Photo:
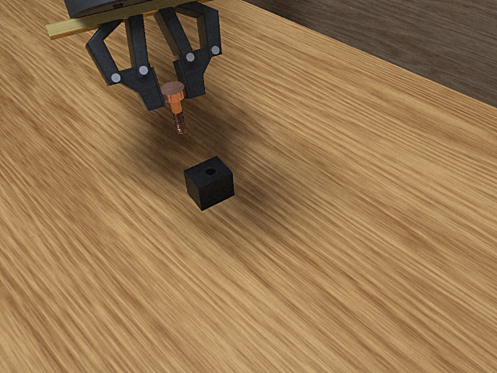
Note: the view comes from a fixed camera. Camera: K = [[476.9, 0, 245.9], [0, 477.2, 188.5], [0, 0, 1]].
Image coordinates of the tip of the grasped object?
[181, 130]
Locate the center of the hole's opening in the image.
[210, 170]
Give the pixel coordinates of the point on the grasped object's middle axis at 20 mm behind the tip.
[175, 103]
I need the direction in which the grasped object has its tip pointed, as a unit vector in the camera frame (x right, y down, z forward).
[0.09, 0.71, 0.70]
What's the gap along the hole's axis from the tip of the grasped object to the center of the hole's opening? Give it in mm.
40 mm
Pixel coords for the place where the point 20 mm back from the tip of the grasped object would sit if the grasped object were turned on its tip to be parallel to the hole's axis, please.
[177, 103]
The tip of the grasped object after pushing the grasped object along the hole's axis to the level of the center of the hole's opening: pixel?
[190, 177]
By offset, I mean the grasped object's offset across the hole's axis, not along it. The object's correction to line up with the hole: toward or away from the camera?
Away
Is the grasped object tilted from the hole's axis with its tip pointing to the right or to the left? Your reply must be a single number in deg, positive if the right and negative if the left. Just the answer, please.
3
